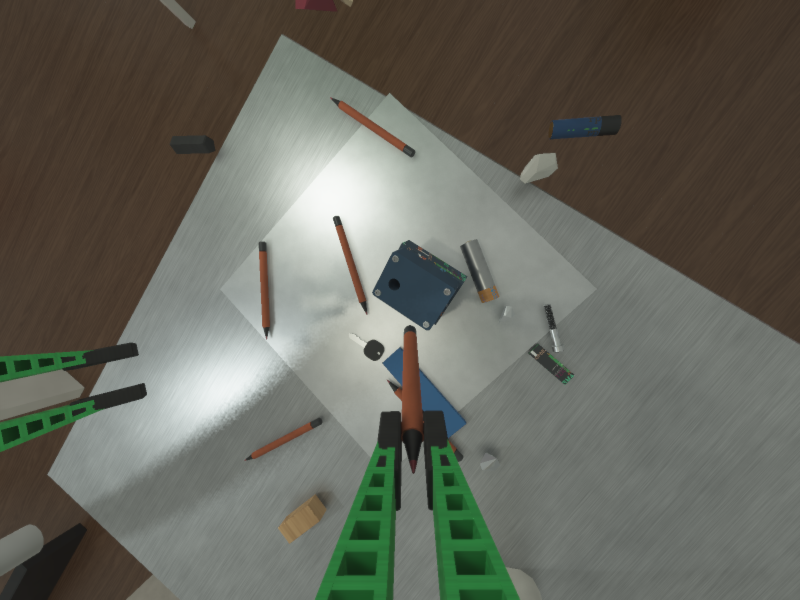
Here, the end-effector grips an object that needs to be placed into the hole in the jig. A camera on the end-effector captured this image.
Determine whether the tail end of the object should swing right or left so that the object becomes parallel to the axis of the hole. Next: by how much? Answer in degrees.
left, 19 deg
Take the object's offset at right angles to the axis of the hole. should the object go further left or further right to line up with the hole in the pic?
further left
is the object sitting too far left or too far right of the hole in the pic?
too far right
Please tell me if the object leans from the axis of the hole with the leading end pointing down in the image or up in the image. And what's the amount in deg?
down, 2 deg
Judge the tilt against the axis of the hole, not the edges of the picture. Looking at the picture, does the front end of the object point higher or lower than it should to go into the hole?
lower
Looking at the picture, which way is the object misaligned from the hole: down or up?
Down
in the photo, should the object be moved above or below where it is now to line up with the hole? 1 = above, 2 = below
1
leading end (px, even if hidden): (410, 330)
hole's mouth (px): (394, 284)
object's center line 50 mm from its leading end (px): (410, 362)
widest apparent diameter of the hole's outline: 12 px
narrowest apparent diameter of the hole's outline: 11 px
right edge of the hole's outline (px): (399, 285)
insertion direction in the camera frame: [0.34, -0.30, 0.89]
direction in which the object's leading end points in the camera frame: [0.01, -0.29, 0.96]
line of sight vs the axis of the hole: 26 deg
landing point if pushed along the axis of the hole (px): (426, 310)
